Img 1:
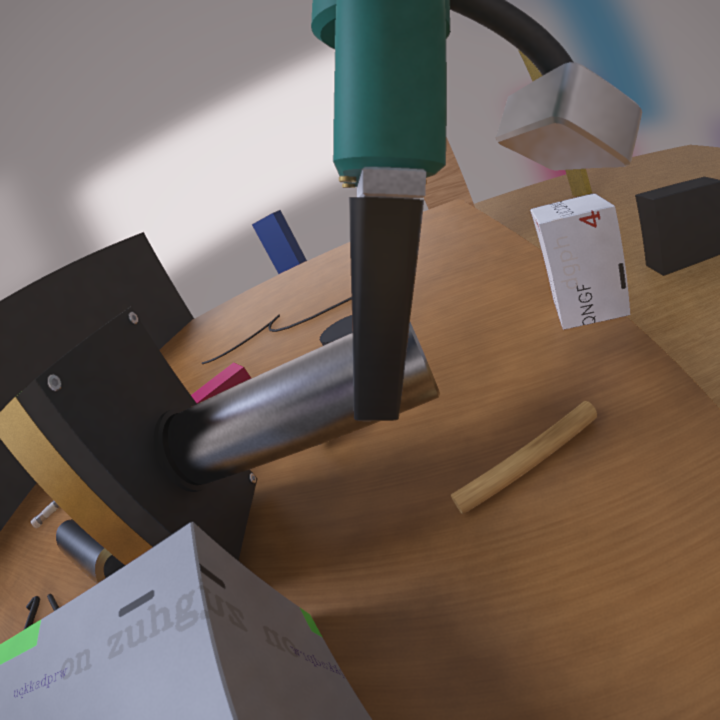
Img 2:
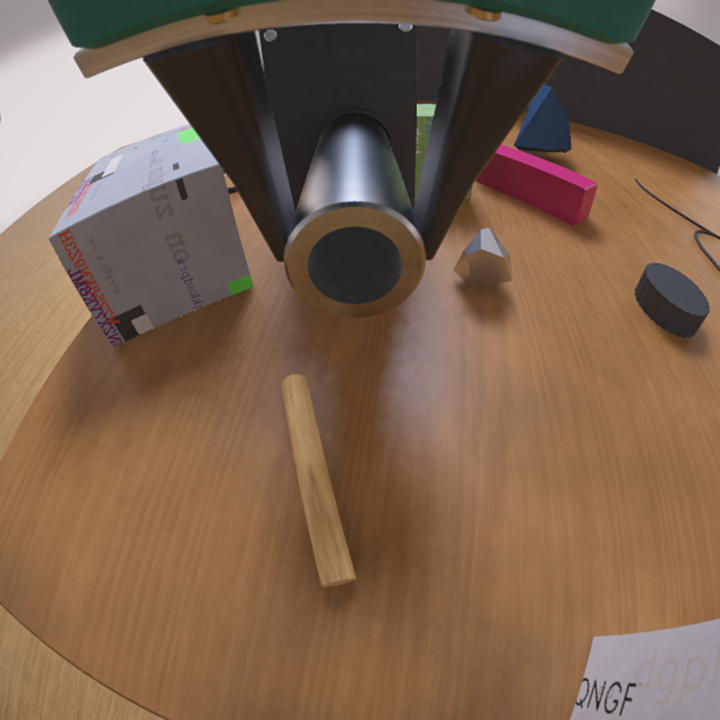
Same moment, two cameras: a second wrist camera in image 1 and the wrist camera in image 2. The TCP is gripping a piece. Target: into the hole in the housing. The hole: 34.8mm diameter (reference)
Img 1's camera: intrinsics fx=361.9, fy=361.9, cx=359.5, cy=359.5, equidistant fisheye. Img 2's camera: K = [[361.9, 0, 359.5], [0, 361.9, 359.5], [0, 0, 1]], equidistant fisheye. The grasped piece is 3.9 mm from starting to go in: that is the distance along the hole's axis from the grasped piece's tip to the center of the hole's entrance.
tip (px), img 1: (194,447)
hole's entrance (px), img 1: (189,448)
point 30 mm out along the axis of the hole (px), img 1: (240,428)
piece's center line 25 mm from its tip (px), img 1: (237,430)
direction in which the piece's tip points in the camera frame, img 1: [-0.91, 0.39, 0.16]
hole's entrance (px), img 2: (355,145)
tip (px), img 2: (353,147)
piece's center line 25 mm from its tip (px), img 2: (353,162)
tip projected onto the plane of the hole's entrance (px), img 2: (353,145)
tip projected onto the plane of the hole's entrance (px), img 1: (189,449)
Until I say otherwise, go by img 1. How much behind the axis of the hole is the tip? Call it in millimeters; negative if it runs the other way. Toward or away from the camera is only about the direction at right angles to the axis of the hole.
-0.9
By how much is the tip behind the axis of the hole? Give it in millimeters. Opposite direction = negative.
-0.9
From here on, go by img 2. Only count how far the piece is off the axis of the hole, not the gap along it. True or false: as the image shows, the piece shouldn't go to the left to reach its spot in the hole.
True
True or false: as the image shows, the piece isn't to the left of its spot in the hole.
False
